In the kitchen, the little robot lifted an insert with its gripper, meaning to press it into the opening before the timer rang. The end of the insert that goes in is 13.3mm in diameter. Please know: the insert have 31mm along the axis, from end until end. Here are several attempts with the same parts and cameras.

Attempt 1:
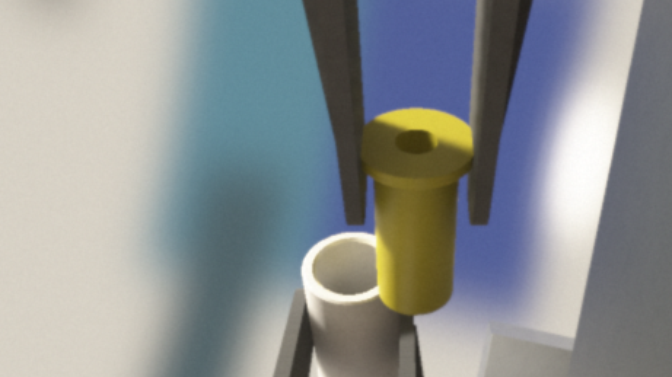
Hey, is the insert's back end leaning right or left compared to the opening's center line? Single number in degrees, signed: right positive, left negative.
0
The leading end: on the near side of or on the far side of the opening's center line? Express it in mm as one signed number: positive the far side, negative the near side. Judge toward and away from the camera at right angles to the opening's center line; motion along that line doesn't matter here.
-7.2
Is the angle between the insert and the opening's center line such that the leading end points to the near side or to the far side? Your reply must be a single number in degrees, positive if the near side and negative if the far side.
2
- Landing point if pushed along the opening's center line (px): (415, 291)
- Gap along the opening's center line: 1.3 mm

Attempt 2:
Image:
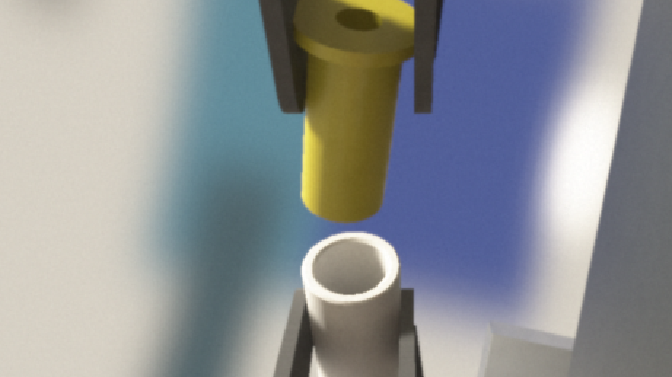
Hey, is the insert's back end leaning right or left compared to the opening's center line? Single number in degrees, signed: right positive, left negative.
8
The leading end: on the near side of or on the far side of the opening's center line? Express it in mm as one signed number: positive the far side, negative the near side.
-2.6
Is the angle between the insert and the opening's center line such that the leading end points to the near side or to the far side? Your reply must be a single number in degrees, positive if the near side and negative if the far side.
0
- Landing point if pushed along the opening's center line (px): (350, 275)
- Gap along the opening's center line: 19.7 mm

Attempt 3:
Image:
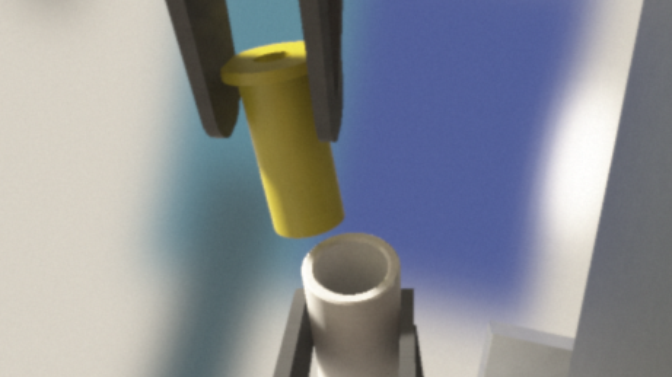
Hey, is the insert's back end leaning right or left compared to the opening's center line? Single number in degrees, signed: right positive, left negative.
-5
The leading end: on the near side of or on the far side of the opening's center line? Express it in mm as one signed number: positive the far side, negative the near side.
8.4
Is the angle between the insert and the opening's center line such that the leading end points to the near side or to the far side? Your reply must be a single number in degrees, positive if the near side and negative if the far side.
17
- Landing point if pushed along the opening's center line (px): (312, 237)
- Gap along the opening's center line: 4.6 mm

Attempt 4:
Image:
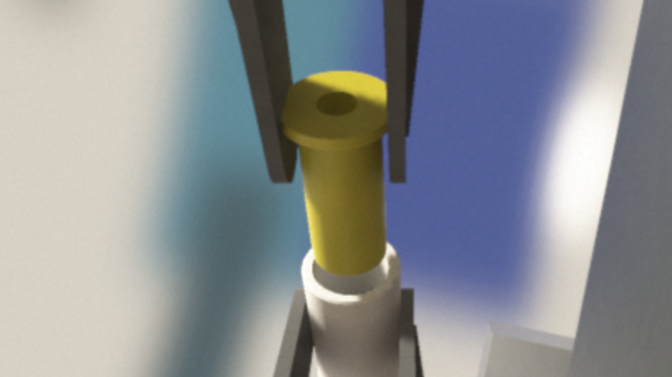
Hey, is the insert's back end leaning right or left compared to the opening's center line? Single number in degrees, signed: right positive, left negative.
0
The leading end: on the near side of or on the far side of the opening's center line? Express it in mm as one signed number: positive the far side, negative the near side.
0.0
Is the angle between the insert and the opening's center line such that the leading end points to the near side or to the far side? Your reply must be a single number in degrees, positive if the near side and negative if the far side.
0
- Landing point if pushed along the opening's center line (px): (351, 265)
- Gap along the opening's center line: 4.5 mm

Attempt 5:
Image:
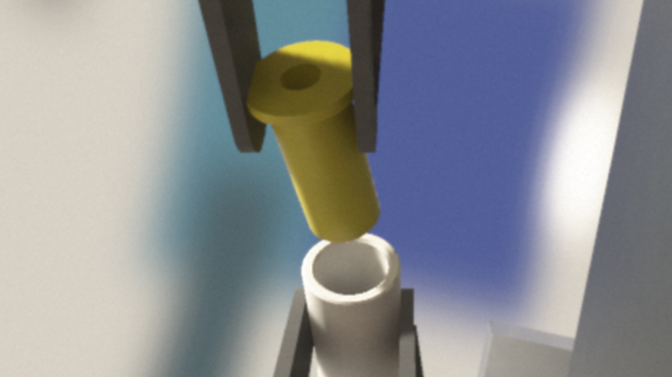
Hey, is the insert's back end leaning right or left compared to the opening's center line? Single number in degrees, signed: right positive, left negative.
-8
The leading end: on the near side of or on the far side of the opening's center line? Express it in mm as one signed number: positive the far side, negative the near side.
5.4
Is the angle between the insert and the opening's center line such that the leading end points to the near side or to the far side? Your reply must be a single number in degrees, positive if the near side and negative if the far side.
-4
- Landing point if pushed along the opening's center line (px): (347, 245)
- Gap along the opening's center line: 8.0 mm

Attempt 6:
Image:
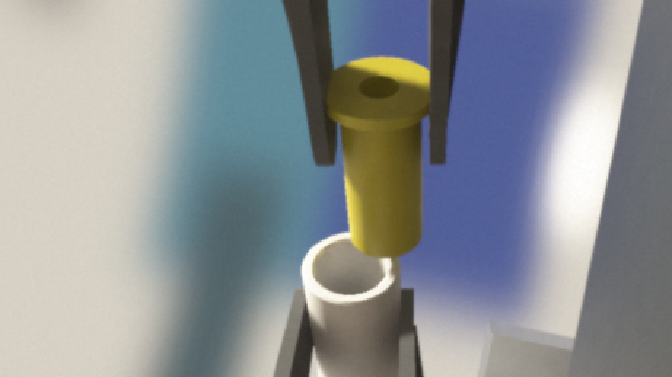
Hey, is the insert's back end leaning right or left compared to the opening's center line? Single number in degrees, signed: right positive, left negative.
-1
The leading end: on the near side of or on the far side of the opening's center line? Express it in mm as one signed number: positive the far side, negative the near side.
3.5
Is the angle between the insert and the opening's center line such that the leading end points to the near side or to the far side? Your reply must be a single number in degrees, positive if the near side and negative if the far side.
1
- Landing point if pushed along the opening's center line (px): (387, 249)
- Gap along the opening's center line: 4.5 mm

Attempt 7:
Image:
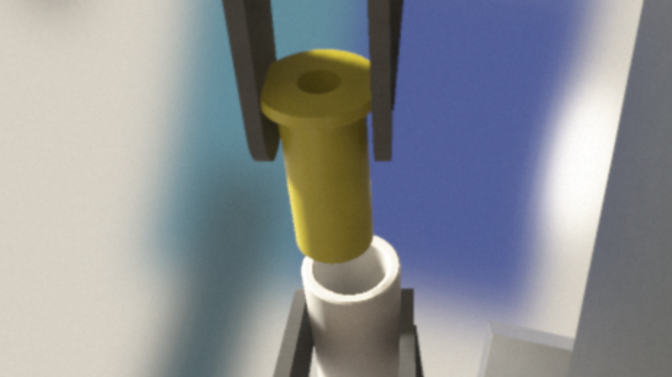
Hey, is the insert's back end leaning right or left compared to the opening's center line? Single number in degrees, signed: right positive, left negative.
0
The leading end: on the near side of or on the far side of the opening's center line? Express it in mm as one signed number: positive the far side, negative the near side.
-1.3
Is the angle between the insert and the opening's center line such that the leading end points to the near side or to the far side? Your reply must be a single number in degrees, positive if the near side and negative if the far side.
0
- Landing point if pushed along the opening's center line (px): (339, 272)
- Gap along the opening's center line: 9.4 mm
